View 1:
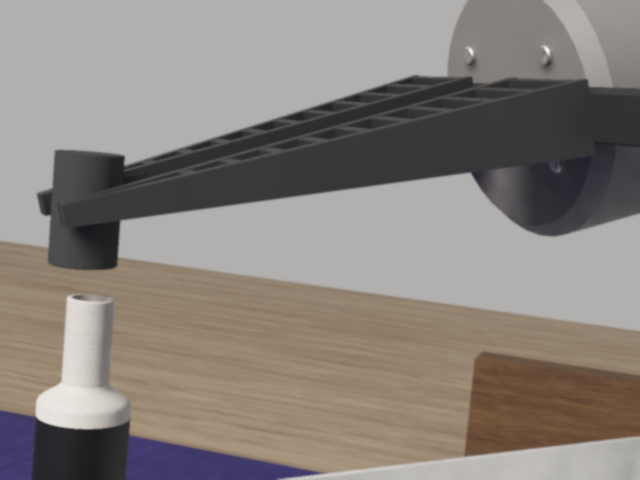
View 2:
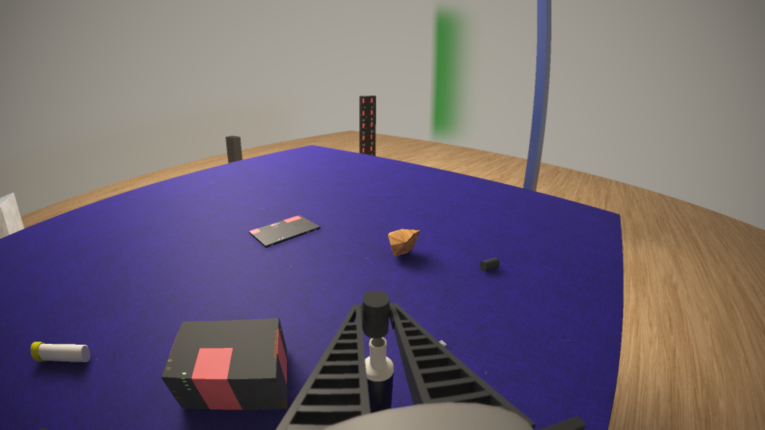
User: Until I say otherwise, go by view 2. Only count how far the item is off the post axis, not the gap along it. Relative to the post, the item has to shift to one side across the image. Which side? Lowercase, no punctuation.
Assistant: right
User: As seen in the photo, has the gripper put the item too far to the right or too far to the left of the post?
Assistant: It has put it too far to the left.
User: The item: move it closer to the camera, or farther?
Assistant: Closer
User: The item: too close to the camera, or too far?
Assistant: Too far
